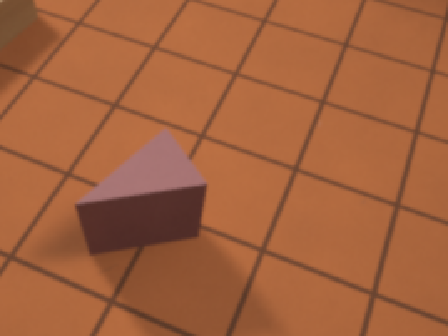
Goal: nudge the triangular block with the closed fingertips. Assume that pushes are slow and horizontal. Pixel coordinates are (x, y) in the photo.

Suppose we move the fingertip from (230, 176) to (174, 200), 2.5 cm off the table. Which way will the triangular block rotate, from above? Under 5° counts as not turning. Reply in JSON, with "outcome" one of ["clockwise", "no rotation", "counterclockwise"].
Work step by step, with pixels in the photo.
In the photo, it goes mostly left.
The center of mass is at (151, 201). Projected to the push's height, it's at (151, 195).
The push's line passes below the center of mass.
Pushing left, below the center of mass, turns it clockwise.
Answer: {"outcome": "clockwise"}
